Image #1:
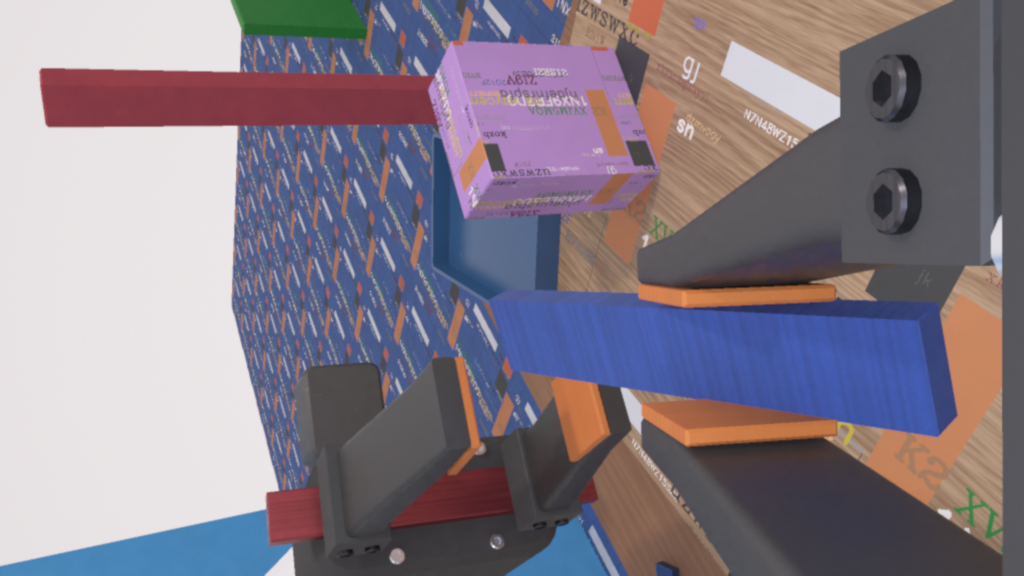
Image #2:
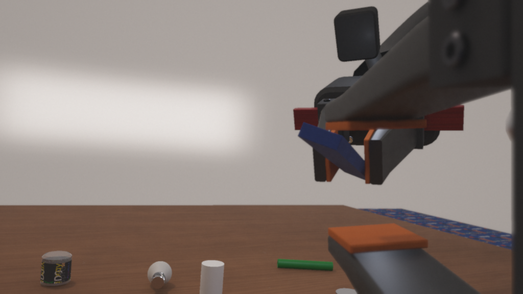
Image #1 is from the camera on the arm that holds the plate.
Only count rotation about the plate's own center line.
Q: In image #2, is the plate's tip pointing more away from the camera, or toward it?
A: Toward
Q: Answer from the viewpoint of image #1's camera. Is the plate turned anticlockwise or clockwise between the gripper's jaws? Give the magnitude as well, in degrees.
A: Anticlockwise, 19°
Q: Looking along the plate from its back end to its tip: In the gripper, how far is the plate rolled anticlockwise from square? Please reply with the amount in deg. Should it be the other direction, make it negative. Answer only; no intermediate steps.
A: 19
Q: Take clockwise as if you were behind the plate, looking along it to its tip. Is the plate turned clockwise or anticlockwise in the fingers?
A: Anticlockwise
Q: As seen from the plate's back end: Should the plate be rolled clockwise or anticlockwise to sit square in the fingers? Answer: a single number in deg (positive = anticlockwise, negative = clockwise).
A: -19
